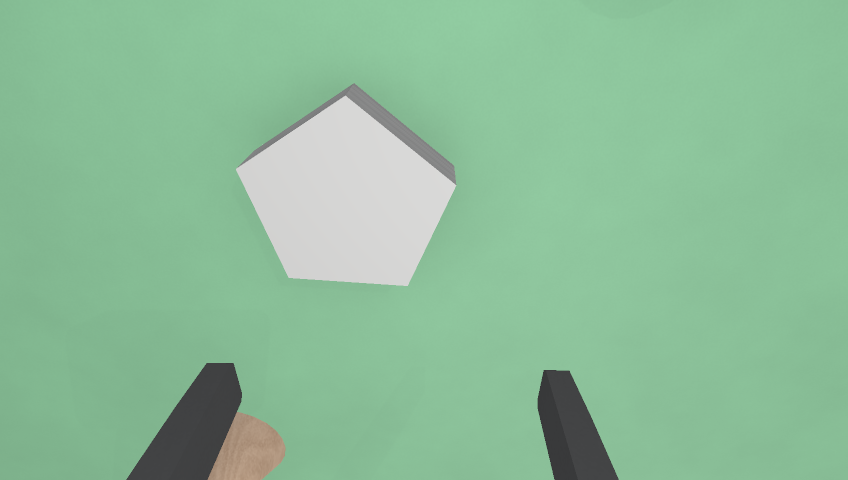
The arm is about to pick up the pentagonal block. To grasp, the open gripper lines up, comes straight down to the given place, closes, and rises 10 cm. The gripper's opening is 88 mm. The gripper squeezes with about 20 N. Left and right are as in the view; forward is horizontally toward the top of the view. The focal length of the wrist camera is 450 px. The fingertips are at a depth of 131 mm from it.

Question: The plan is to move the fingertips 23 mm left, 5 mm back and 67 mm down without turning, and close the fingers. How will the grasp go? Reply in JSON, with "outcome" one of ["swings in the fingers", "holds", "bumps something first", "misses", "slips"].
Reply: {"outcome": "holds"}

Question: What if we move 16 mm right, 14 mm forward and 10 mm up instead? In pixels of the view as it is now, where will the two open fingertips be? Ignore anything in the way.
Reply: (276, 370) and (619, 378)

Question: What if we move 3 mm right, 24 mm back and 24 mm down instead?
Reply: (285, 373) and (526, 379)

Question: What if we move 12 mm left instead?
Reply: (198, 378) and (500, 384)

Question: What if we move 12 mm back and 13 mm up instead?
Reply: (230, 444) and (543, 451)
